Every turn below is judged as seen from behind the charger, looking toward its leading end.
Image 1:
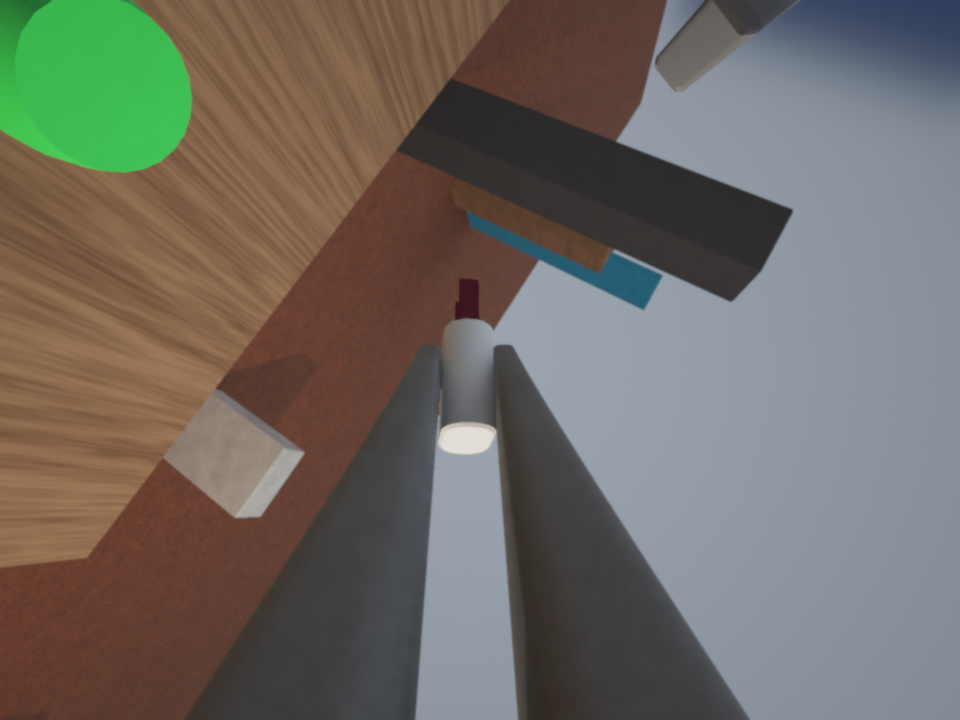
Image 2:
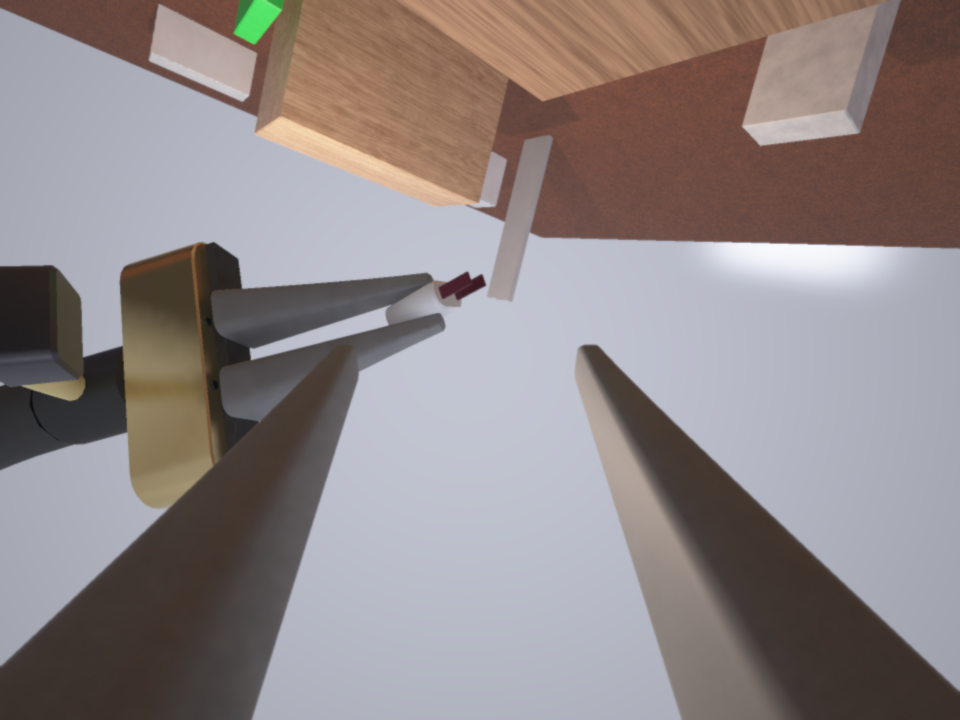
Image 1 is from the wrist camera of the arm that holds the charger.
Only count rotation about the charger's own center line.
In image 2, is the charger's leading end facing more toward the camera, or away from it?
toward
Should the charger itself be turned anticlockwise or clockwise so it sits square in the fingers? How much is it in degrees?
anticlockwise, 7°
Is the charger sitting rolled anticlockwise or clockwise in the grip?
clockwise
